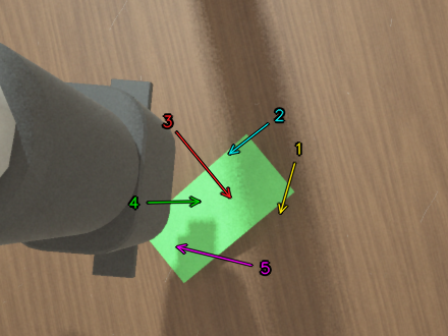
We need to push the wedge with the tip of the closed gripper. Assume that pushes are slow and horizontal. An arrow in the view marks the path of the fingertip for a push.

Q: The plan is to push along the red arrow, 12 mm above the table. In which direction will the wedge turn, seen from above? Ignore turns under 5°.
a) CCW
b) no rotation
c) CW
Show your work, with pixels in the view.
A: The push goes from [176, 132] to [230, 197].
In the view, it goes mostly down.
The center of mass is at [230, 198].
The push's line passes through the center of mass.
Pushing down, through the center of mass, slides it with almost no turn.
Answer: b
